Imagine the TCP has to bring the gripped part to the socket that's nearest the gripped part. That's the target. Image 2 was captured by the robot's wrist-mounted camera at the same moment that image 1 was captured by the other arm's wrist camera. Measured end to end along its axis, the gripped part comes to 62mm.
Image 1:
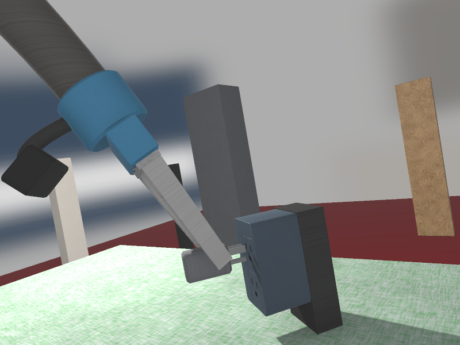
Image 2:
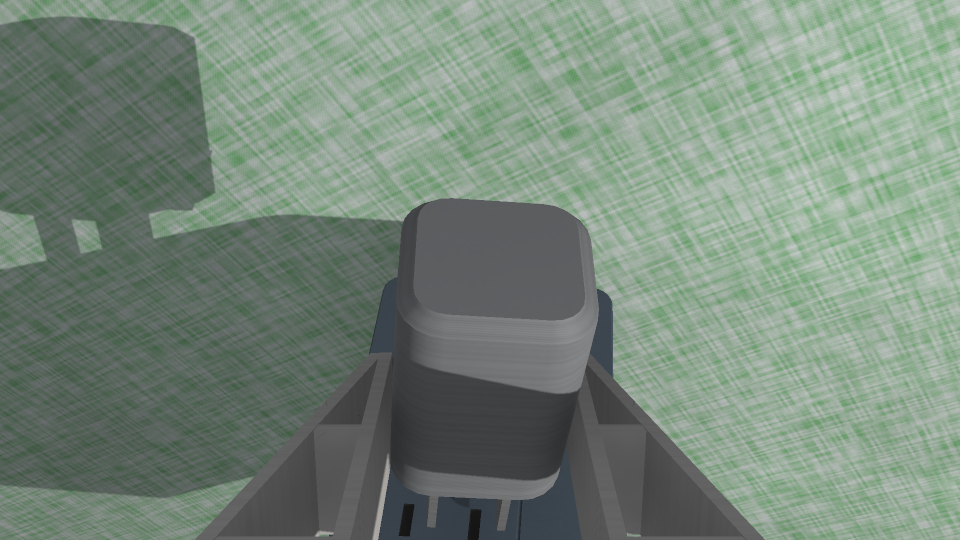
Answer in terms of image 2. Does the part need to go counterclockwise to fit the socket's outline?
No

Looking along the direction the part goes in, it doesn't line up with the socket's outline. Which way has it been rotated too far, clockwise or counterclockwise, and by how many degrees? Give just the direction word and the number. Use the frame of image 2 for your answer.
counterclockwise 5

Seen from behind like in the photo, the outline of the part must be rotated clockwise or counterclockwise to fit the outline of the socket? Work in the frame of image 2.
clockwise

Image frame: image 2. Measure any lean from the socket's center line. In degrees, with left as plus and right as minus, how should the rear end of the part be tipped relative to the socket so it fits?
+5°

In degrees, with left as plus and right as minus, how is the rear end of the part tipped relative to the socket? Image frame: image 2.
-5°

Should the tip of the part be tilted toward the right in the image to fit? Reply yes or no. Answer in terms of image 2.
yes

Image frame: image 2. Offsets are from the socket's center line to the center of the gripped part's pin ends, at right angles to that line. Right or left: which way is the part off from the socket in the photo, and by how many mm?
Right, 4 mm

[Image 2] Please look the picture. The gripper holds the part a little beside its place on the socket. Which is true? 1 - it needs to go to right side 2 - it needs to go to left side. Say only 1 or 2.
2

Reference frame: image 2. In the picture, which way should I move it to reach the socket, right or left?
left
